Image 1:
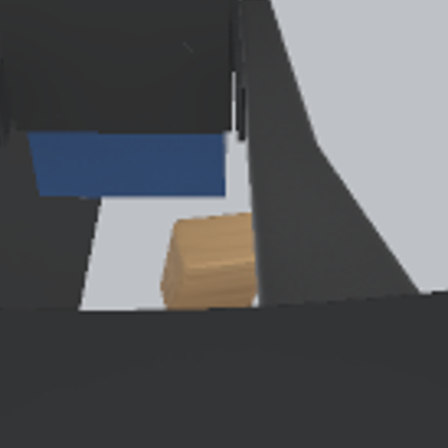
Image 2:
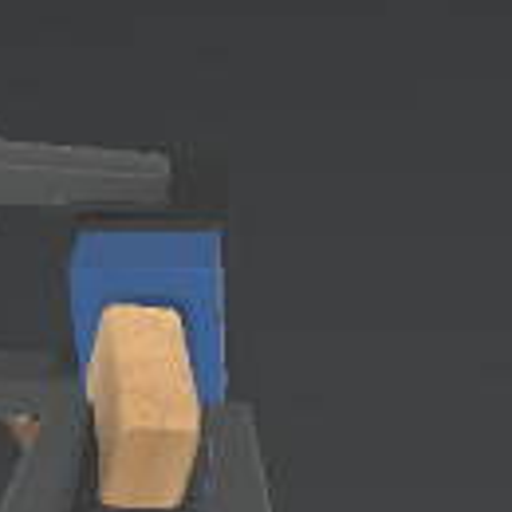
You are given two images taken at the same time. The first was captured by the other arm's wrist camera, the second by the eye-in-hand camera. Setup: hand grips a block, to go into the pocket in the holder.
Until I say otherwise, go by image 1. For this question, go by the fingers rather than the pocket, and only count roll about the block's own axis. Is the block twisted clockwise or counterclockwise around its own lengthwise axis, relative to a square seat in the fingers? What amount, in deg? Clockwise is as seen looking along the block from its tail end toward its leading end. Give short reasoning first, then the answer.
Across its leading end, its midline runs from (181, 242) to (263, 232)
Square in the fingers, that would run from (180, 232) to (264, 243)
So it's rolled about 17° clockwise
Answer: 17° clockwise
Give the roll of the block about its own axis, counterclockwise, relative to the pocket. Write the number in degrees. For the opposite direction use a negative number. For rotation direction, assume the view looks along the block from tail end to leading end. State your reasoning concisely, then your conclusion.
Across its leading end, its midline runs from (181, 242) to (263, 232)
Matched to the pocket, that would run from (180, 232) to (264, 242)
So it's rolled about 16° clockwise
Answer: -16
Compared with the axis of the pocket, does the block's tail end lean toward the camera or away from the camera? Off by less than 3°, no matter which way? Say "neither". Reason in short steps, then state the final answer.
Leading end at (222, 237)
20 mm back along its center line: (207, 288)
If it were straight, that would be at (226, 303)
The difference has a component of 14.0 px away from the camera
At about 3.4 px/mm, that's 14.0 / 3.4 = 4.1 mm
Its tail end leans asin(4.1 / 20) = 12° that way, so its leading end points toward the camera
Answer: Away
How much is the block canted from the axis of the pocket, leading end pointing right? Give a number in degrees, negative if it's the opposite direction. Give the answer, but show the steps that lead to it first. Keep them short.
Leading end at (222, 237)
20 mm back along its center line: (207, 288)
If it were straight, that would be at (226, 303)
The difference has a component of 17.0 px left
At about 4.72 px/mm, that's 17.0 / 4.72 = 3.6 mm
Its tail end leans asin(3.6 / 20) = 10° that way, so its leading end points right
Answer: 10
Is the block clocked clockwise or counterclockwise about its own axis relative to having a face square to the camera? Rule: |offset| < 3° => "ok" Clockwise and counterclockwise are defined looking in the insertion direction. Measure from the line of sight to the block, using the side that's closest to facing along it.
Clockwise
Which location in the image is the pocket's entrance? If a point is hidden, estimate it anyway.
(138, 152)
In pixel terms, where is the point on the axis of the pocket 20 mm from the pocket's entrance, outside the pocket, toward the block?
(147, 229)
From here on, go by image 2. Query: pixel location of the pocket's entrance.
(148, 350)
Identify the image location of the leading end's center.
(131, 348)
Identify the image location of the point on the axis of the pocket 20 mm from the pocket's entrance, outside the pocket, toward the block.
(138, 415)
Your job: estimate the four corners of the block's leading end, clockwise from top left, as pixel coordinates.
(108, 303), (176, 310), (152, 388), (88, 383)
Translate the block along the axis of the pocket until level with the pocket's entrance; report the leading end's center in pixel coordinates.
(143, 277)
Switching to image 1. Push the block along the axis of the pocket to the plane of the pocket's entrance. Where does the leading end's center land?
(218, 151)
